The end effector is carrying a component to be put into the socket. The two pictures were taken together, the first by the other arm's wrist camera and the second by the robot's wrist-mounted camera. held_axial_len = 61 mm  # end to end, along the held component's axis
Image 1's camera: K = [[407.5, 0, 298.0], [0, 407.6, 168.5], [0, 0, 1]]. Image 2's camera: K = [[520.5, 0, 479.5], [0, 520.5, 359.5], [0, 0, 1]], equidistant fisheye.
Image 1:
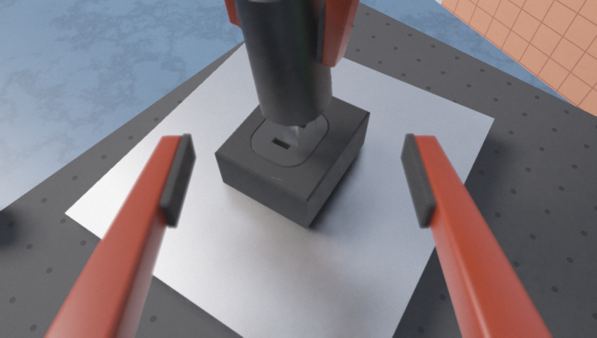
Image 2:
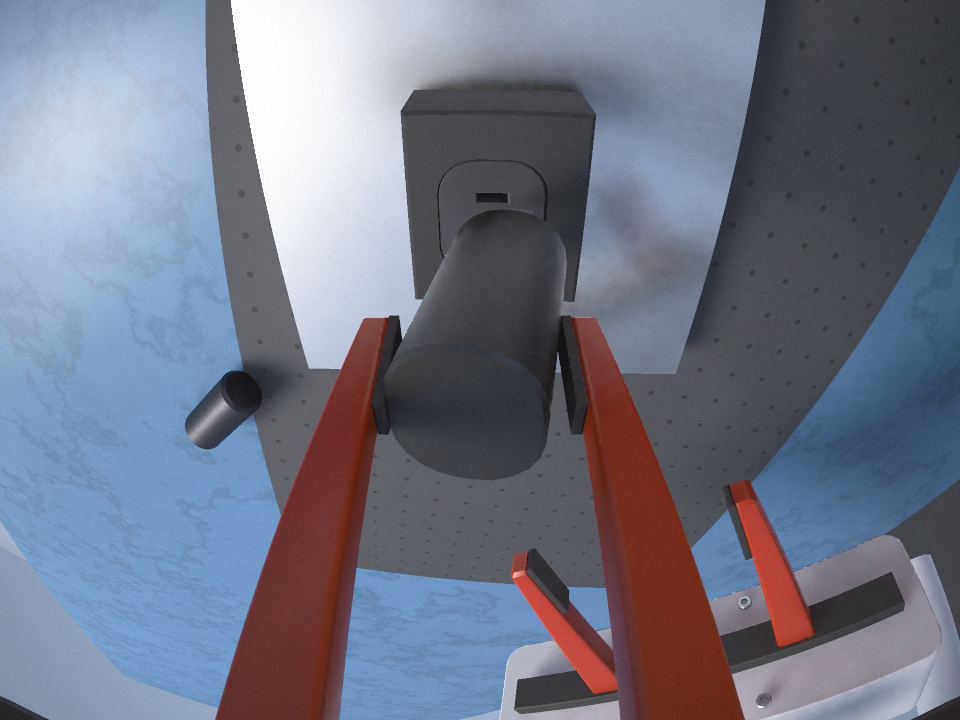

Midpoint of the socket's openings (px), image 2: (492, 222)
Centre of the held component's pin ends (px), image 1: (301, 133)

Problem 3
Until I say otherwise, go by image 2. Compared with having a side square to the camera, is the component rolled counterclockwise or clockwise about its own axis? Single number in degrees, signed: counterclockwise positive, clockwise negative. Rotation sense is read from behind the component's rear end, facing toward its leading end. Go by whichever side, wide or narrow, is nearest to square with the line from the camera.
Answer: 12.0
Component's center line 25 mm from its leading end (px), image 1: (293, 81)

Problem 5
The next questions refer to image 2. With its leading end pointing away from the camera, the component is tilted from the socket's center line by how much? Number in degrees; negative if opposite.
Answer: 3.7
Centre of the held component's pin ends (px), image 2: (517, 236)
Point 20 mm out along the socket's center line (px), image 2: (491, 265)
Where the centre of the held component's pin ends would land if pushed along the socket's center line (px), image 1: (301, 140)
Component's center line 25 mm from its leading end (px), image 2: (502, 290)
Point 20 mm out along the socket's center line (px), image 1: (288, 98)

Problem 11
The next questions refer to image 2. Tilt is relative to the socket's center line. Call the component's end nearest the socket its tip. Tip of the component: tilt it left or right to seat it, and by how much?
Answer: Left by 9.0°

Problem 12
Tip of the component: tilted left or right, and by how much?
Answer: Right by 9.0°
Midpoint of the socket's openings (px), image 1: (290, 132)
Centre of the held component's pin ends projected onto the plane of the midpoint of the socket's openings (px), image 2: (517, 226)

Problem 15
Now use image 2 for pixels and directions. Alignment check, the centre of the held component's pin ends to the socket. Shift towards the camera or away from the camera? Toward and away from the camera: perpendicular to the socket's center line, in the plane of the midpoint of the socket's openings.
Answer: Towards

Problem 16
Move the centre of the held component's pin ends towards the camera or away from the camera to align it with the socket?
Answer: Towards

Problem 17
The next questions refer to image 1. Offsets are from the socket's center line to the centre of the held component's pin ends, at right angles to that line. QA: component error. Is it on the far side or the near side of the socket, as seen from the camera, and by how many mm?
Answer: Near side, 4 mm
